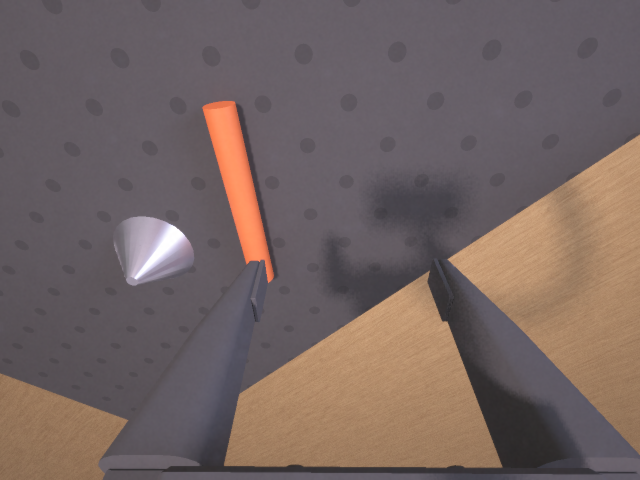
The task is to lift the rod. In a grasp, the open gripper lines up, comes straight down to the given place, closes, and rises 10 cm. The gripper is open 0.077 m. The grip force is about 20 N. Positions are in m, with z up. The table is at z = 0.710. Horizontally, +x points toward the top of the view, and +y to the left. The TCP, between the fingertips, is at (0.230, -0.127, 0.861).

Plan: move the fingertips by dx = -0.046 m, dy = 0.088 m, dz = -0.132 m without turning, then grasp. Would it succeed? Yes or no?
No

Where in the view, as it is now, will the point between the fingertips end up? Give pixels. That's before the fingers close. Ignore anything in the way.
(237, 211)

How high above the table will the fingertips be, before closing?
0.019 m
